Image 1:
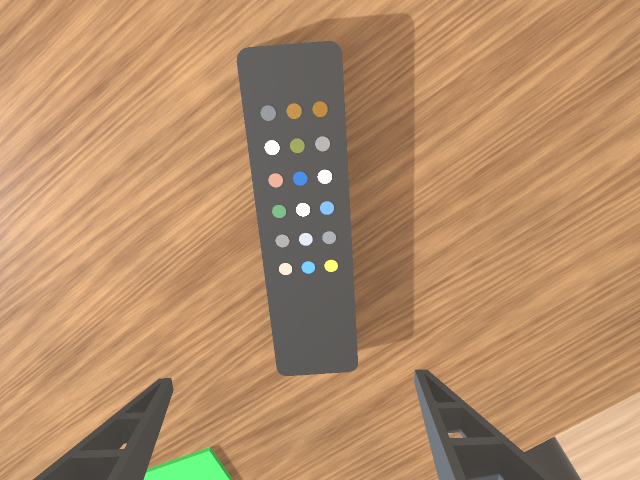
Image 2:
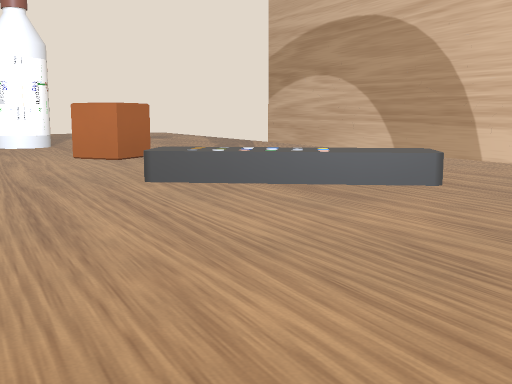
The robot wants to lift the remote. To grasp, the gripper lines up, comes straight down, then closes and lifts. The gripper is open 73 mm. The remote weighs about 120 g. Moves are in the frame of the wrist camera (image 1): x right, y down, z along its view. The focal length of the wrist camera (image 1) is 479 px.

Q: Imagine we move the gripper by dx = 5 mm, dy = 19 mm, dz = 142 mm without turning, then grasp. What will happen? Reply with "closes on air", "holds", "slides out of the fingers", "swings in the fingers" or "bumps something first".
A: holds

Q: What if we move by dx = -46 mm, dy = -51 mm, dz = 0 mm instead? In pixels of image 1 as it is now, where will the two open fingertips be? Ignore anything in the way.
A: [21, 215] and [263, 206]

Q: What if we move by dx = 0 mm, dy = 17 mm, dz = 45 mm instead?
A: [207, 392] and [391, 386]
